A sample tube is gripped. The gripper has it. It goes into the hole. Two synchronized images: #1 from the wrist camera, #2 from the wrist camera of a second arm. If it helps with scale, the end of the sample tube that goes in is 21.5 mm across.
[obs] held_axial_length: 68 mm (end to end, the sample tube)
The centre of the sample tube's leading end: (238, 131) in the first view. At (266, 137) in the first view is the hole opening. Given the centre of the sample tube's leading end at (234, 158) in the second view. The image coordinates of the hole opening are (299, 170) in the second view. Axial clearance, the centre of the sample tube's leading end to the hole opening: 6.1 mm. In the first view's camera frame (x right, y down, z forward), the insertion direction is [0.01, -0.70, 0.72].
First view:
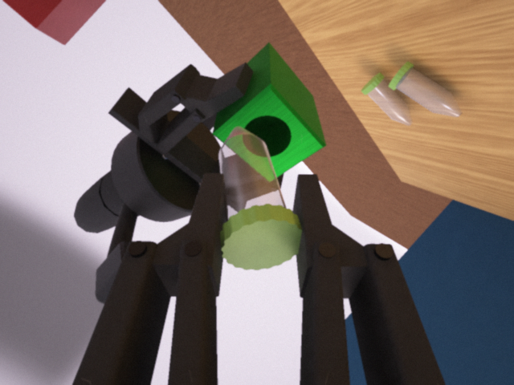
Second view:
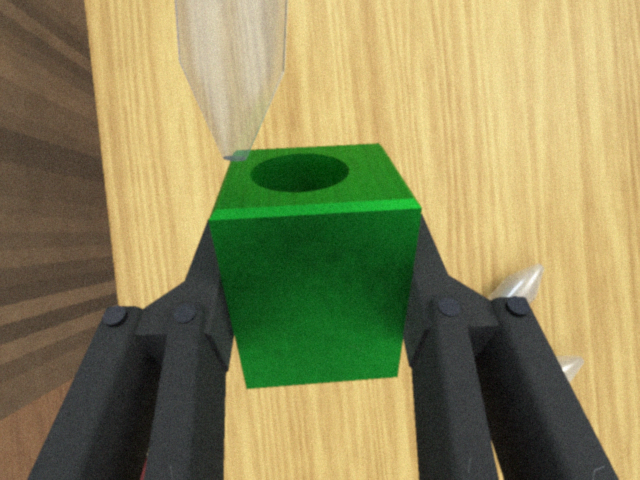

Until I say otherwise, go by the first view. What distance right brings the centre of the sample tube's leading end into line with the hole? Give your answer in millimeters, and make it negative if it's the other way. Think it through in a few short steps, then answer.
Tip at (238, 131), hole at (266, 137)
Gap along the axis ≈ 6.1 mm
Pushed straight in, it lands at (239, 124)
Its miss has a component of 28.4 px left
Scale that way ≈ 1.98 px/mm
Offset = 28.4 / 1.98 = 14.3 mm
=> +14.3

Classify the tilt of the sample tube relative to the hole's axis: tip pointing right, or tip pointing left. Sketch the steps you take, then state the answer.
Tip at (238, 131)
50 mm back along its center line: (254, 206)
If it were straight, that would be at (229, 206)
The difference has a component of 24.9 px right
At about 2.78 px/mm, that's 24.9 / 2.78 = 9.0 mm
Its back end leans asin(9.0 / 50) = 10° that way, so its tip points left
=> Left

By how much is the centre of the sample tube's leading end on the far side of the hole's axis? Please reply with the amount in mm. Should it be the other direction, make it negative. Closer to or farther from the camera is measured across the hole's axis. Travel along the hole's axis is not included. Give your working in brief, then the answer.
The first view: tip at (238, 131), hole at (266, 137)
The second view: tip at (234, 158), hole at (299, 170)
Let g be the gap along the axis, d the offset away from the first view's camera, and s the offset to the right in the first view
s ≈ -14.3 mm
In the first view it looks -3.3 mm out along the axis: 0.55 g + 0.83 d + 0.07 s = -3.3
In the second view it looks 3.6 mm out along the axis: 0.92 g - 0.27 d + 0.27 s = 3.6
Solving: g = 6.1 mm, d = -6.8 mm
=> -6.8
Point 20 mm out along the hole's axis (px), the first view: (267, 161)
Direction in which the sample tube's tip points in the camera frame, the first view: [-0.16, -0.69, 0.70]
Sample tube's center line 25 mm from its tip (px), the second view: (233, 35)
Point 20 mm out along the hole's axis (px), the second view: (294, 87)
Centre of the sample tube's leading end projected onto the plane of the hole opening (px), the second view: (238, 182)
